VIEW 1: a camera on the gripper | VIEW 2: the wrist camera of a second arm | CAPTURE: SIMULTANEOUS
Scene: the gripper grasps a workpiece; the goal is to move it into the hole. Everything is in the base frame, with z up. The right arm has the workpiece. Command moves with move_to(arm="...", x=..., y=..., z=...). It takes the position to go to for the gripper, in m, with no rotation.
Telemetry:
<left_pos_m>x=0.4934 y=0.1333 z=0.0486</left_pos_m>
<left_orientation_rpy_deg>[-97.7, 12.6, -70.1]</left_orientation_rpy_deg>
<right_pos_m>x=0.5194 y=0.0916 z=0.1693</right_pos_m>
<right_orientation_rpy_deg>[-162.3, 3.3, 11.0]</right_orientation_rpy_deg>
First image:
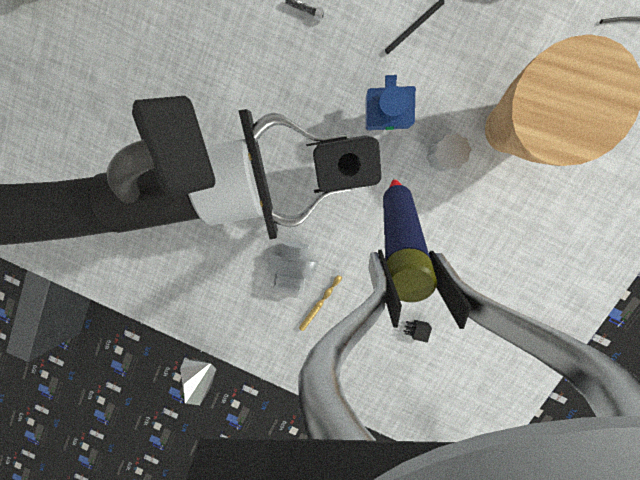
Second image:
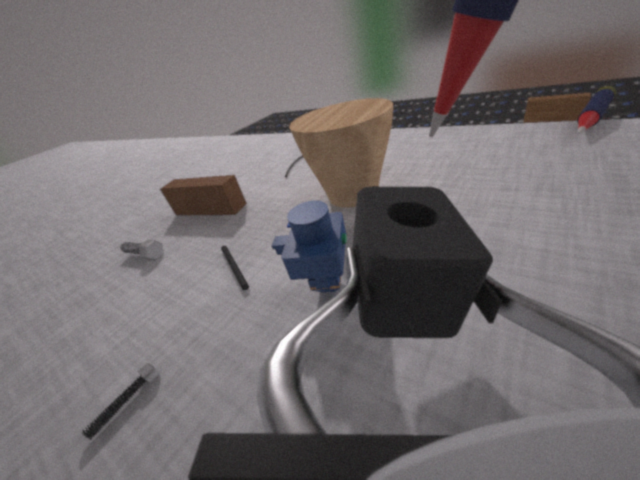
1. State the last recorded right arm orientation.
[-162.3, 3.3, 11.0]
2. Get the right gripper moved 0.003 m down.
move_to(arm="right", x=0.5194, y=0.0916, z=0.1663)
